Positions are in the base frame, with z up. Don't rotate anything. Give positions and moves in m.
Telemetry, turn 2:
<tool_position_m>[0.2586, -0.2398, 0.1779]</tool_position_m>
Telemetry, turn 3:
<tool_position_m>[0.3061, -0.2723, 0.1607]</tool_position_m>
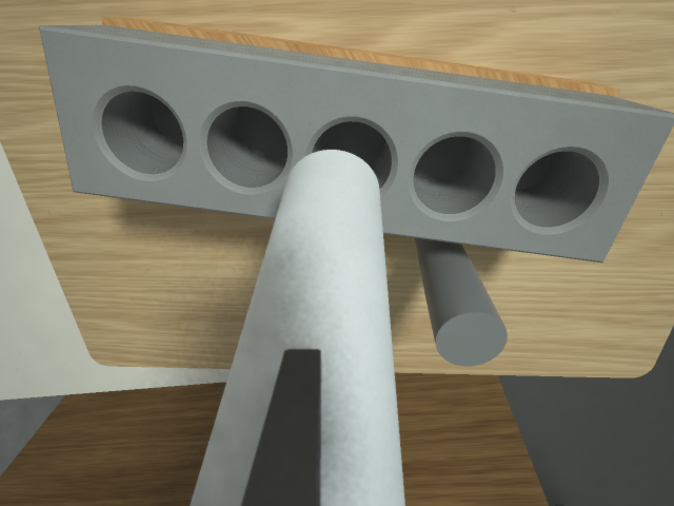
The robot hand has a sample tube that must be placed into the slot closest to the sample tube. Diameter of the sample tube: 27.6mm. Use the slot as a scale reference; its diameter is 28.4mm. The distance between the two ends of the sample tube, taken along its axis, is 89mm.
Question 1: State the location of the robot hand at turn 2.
[0.2586, -0.2398, 0.1779]
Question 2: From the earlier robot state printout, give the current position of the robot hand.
[0.3061, -0.2723, 0.1607]
